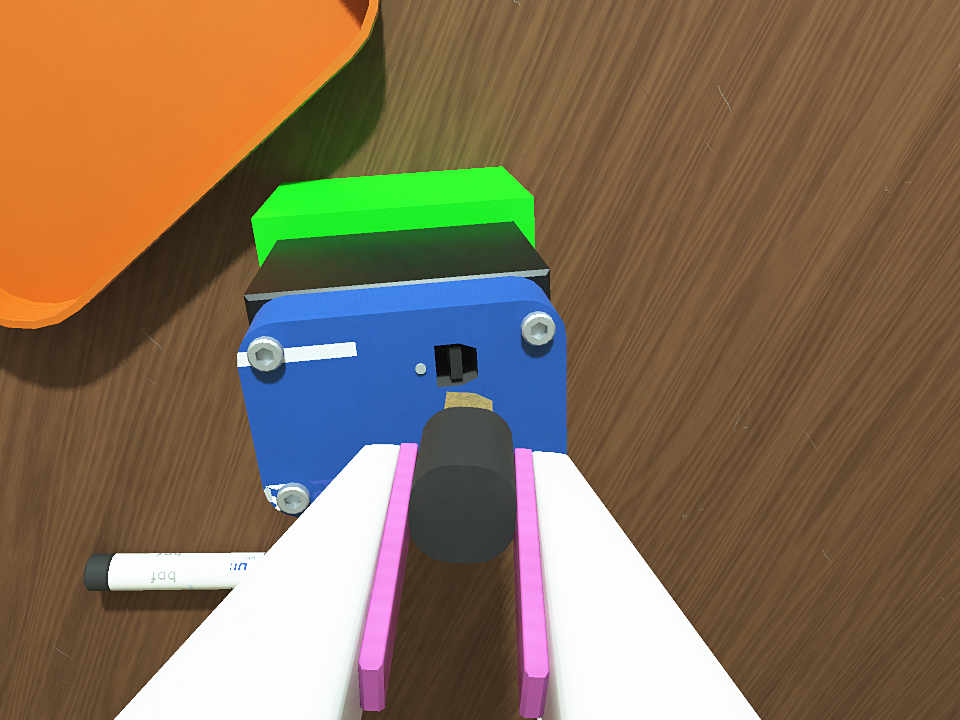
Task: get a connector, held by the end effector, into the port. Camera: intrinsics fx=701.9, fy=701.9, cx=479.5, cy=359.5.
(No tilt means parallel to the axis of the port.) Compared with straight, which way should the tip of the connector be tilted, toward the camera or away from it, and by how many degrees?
Toward the camera, 5°

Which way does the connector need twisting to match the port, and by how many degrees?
Counterclockwise, 6°

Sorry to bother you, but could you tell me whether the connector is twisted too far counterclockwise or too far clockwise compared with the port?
Clockwise

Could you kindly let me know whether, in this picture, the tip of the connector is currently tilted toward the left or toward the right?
The tip is tilted toward the right.
